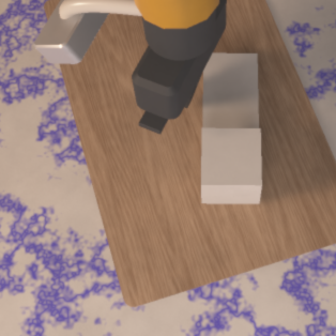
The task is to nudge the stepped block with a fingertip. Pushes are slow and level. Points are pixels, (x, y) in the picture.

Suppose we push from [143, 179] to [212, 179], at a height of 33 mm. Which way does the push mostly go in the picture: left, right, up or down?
right

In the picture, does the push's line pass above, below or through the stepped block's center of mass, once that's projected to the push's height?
Below it

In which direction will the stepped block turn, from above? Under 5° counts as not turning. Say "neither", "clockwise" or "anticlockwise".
anticlockwise
